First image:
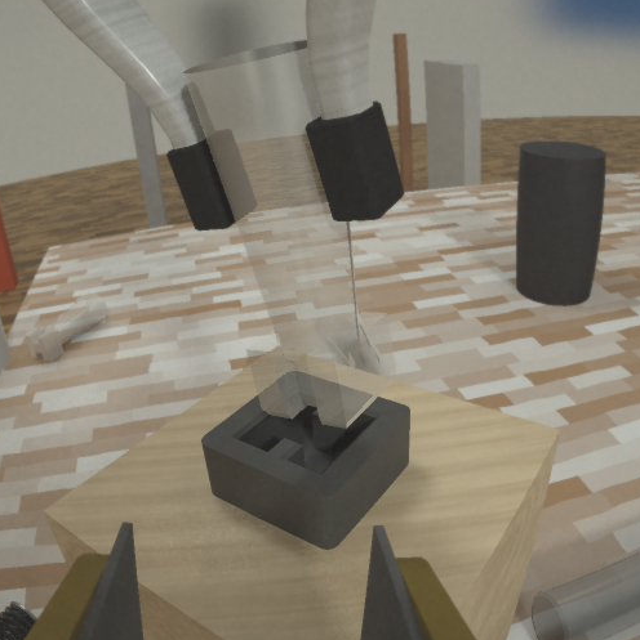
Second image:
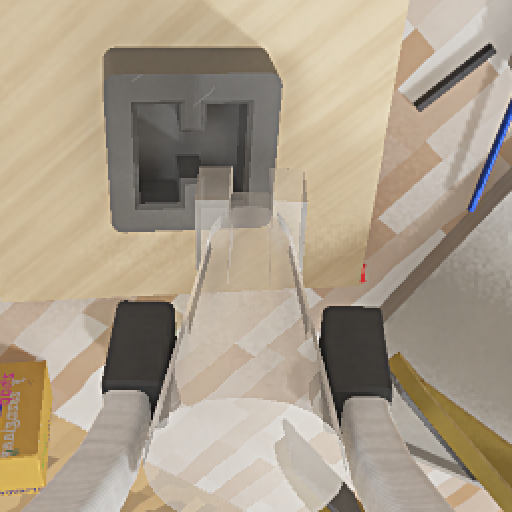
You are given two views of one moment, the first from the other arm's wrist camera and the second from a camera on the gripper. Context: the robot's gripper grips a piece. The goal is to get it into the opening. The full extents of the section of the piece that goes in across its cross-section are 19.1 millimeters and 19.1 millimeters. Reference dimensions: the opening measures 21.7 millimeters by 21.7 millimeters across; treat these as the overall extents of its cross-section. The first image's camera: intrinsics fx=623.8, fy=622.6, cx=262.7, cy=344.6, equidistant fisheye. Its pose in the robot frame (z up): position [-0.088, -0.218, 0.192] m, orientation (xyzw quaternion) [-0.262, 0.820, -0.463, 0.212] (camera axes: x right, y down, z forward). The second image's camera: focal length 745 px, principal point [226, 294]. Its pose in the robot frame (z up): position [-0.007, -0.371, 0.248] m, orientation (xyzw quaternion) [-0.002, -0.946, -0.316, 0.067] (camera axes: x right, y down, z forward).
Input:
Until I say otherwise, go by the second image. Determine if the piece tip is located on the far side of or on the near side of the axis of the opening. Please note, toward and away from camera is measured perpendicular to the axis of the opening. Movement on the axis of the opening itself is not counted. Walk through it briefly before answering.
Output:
The second image: leading end at [250, 208], opening at [192, 157]
The first image: leading end at [331, 398], opening at [307, 425]
Let g be the gap along the axis, d the offset away from the second image's camera, and s the offset to the right in the second image
s ≈ 8.6 mm
In the second image it looks 11.6 mm out along the axis: 0.45 g + 0.89 d - 0.06 s = 11.6
In the first image it looks 4.7 mm out along the axis: 0.8 g - 0.54 d - 0.24 s = 4.7
Solving: g = 13.2 mm, d = 7.0 mm
Final answer: far side
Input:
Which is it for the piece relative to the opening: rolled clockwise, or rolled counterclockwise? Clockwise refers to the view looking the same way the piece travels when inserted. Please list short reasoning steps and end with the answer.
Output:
Across its leading end, its midline runs from [206, 207] to [295, 209]
Matched to the opening, that would run from [206, 206] to [295, 210]
So it's rolled about 2° counterclockwise
Final answer: counterclockwise
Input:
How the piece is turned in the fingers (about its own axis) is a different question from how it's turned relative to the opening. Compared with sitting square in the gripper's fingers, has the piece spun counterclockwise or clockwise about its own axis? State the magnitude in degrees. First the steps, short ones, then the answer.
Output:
Across its leading end, its midline runs from [206, 207] to [295, 209]
Square in the fingers, that would run from [206, 207] to [295, 209]
So it's rolled about 0°
Final answer: 0 degrees
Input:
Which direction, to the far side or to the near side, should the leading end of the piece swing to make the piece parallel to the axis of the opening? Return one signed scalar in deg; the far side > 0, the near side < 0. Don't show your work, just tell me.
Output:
-3
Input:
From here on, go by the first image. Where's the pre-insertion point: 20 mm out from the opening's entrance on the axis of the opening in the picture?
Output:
[300, 345]
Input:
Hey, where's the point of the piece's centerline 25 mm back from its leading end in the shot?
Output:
[305, 276]
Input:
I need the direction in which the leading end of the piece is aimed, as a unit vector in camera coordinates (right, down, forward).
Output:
[0.22, 0.90, 0.37]
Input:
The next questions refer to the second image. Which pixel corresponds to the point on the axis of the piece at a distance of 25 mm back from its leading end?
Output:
[249, 283]
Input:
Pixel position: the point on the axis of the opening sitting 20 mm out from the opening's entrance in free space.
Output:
[203, 207]
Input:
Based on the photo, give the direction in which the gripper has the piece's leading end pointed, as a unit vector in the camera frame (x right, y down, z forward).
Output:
[0.04, -0.59, 0.81]
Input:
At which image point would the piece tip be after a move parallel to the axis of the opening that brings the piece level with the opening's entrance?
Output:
[241, 176]
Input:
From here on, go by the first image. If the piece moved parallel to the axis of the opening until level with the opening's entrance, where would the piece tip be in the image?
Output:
[334, 451]
